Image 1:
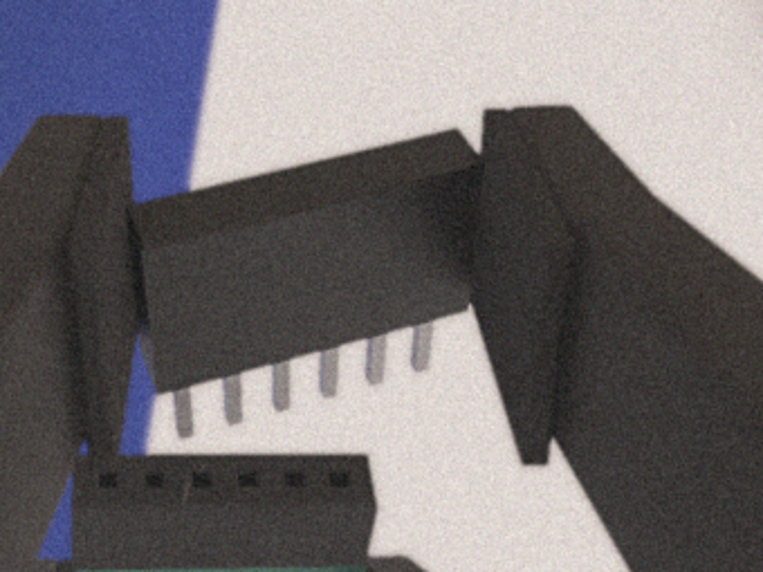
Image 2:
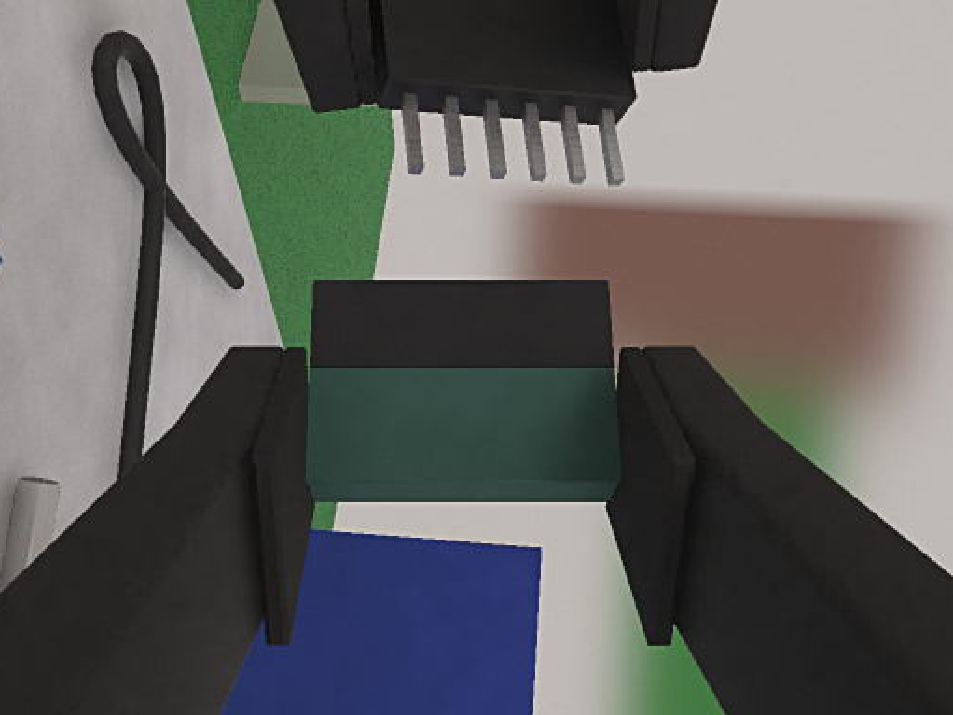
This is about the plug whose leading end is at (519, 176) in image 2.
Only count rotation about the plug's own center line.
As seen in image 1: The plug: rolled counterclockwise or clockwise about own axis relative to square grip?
counterclockwise
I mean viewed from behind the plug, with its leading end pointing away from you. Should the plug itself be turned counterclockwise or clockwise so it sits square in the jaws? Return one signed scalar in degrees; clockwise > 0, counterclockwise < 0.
19
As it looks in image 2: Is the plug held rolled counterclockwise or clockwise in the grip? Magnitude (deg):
19 degrees clockwise
